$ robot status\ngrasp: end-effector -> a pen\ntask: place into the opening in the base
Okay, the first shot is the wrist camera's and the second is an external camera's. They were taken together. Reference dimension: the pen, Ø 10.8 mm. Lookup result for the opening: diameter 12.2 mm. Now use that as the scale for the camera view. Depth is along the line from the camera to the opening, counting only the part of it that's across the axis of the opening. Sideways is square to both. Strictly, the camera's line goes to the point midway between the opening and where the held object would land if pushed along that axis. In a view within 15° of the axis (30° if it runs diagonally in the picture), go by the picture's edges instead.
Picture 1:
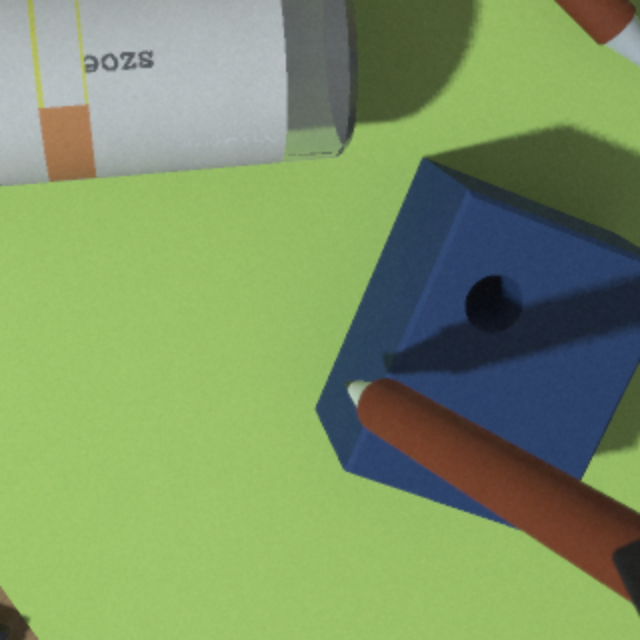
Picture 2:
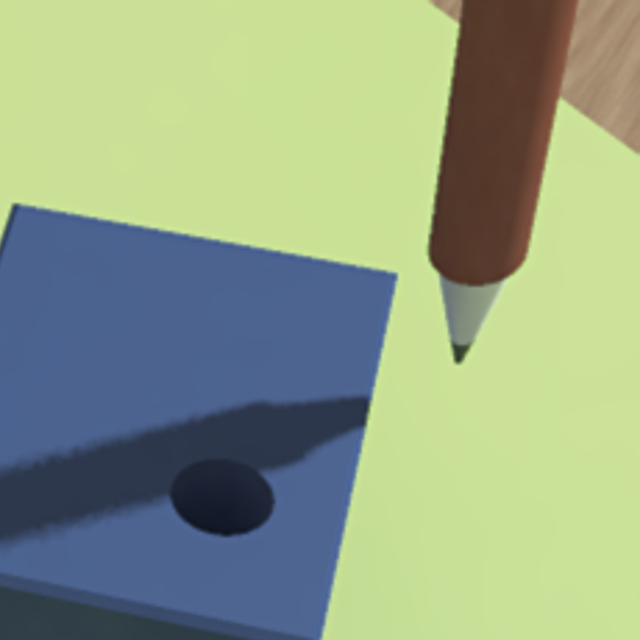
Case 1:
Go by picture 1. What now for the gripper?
Swing the pen's rear end 11 degrees to the left and 5 degrees toward the bottom of the picture, pivoting on its leading end. Shift the pen 30.6 mm to the right and 14.7 mm toward the top of the picture. Then guide it straight in.
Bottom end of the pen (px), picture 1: (347,384)
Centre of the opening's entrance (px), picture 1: (494,304)
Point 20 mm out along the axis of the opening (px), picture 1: (522,330)
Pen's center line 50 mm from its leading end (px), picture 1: (453,447)
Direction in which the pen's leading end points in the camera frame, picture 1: [-0.29, -0.24, 0.93]
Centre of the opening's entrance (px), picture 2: (222,497)
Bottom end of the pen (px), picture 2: (458,360)
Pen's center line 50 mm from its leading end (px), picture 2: (514,33)
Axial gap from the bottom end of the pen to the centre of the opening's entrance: 4.3 mm
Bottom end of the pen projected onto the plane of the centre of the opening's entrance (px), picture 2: (448,386)
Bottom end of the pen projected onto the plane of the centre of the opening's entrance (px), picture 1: (343,377)
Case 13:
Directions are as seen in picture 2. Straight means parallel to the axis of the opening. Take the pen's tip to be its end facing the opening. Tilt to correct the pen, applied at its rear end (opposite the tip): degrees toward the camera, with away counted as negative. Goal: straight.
-9°
